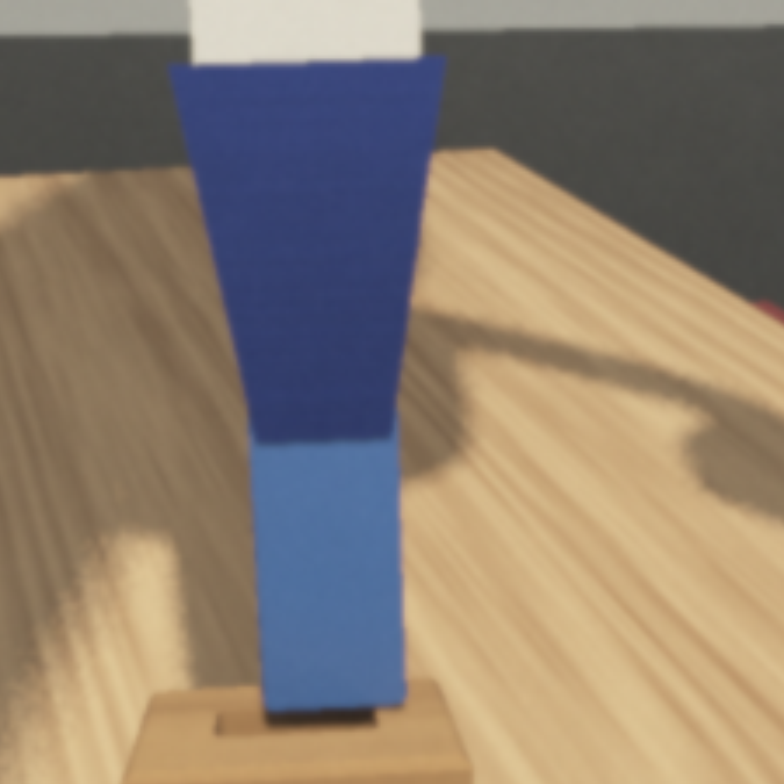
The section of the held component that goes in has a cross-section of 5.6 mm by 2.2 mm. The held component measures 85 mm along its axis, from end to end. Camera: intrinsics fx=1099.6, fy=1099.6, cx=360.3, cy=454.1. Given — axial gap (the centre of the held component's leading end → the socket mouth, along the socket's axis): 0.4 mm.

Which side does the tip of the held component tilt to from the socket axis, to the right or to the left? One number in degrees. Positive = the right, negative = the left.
1

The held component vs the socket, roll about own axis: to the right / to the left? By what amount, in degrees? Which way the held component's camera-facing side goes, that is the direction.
left, 2 degrees

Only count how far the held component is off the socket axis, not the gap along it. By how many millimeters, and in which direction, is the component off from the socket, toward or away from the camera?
1.3 mm away from the camera

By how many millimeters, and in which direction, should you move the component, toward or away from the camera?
1.3 mm toward the camera

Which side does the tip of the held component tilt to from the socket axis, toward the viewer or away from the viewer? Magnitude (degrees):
away, 1 degree

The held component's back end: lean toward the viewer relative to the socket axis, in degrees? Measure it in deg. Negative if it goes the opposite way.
1

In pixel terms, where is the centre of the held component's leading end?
(335, 697)

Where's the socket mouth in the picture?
(296, 720)

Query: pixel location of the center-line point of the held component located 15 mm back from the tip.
(318, 318)

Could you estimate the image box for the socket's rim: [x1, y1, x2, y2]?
[212, 703, 379, 738]

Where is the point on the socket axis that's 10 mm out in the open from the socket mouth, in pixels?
(287, 464)

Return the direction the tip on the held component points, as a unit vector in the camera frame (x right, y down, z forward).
[0.04, 0.99, 0.15]

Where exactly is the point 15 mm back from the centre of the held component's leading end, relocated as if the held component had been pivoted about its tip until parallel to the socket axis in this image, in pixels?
(323, 318)

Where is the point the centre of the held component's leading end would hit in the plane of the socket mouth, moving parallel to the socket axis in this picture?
(335, 706)
